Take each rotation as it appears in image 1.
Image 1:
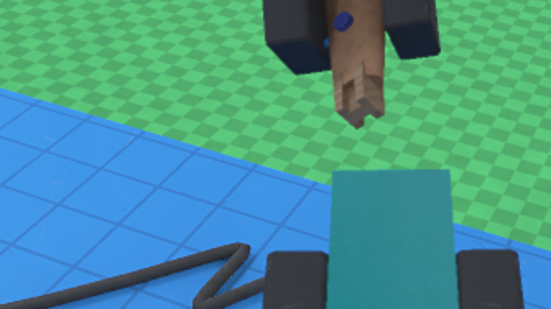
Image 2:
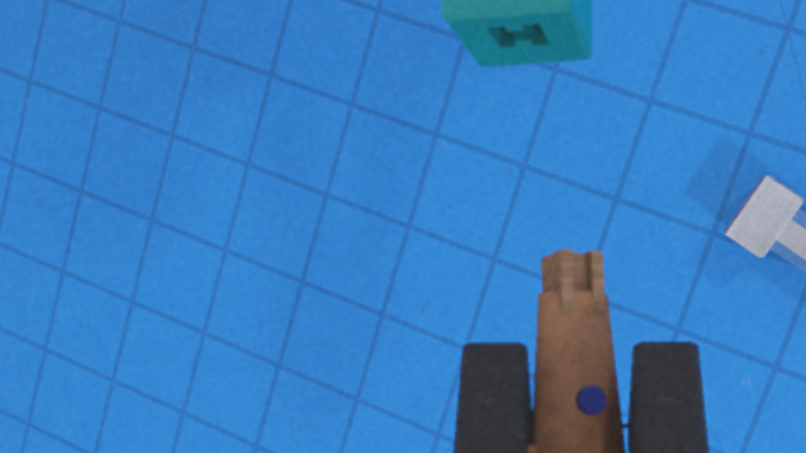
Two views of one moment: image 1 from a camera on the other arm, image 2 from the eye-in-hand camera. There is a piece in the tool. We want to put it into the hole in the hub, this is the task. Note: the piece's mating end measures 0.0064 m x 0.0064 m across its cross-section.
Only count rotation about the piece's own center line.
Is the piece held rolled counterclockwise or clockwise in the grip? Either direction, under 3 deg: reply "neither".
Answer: counterclockwise
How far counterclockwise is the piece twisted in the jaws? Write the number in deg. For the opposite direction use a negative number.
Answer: 26
